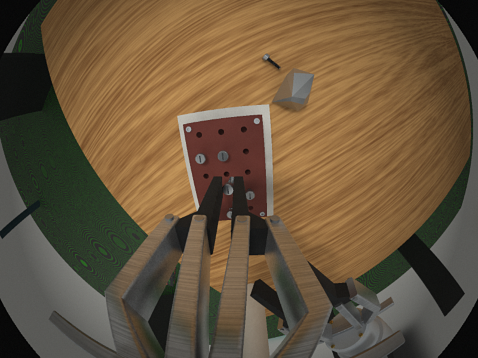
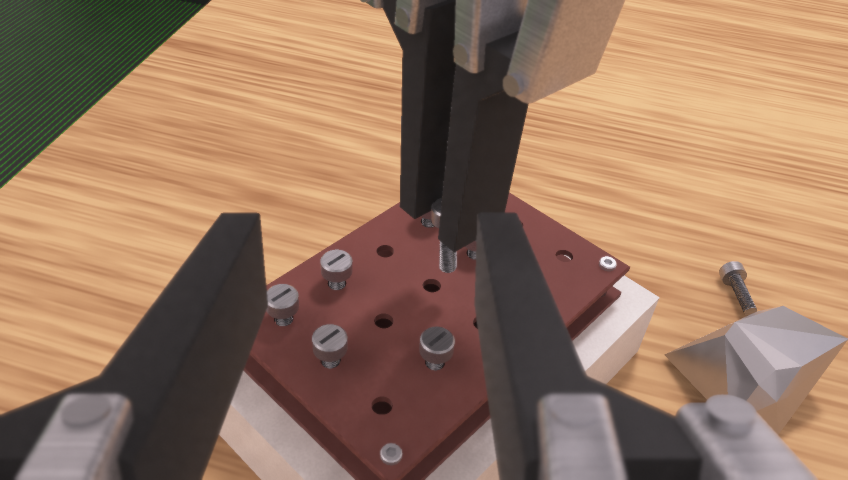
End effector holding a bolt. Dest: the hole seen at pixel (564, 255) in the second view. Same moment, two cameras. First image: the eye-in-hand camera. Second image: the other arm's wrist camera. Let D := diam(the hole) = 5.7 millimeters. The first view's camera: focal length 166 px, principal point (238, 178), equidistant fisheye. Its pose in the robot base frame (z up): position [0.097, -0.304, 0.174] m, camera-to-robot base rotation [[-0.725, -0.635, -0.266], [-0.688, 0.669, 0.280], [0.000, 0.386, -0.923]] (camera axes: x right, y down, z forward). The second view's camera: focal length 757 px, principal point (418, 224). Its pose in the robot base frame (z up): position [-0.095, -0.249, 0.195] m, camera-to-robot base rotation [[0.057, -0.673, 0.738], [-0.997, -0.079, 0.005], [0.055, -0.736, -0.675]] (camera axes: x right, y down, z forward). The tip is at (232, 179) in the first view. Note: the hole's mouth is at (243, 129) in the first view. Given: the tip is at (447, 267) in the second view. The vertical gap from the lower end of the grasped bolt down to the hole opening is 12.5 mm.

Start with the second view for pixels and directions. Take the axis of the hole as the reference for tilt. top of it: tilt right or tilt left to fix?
right
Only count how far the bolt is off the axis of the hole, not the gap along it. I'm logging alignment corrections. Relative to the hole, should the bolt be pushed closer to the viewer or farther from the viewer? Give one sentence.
It should be pushed farther from the viewer.
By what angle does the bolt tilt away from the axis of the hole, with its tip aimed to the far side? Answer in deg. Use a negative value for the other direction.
-3.8
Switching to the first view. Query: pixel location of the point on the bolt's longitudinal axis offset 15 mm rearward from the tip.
(229, 185)
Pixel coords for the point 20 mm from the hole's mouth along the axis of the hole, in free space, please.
(244, 132)
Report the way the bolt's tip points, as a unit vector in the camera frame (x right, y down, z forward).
[0.11, -0.38, 0.92]
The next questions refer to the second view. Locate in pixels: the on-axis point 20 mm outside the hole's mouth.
(576, 210)
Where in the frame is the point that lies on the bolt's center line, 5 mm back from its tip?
(448, 254)
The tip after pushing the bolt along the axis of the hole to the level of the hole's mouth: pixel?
(444, 296)
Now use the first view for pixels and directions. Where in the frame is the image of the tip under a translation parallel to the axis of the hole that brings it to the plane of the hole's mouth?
(232, 174)
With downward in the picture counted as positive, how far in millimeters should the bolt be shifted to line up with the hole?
-43.1 mm
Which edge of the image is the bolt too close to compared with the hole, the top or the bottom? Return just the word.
bottom
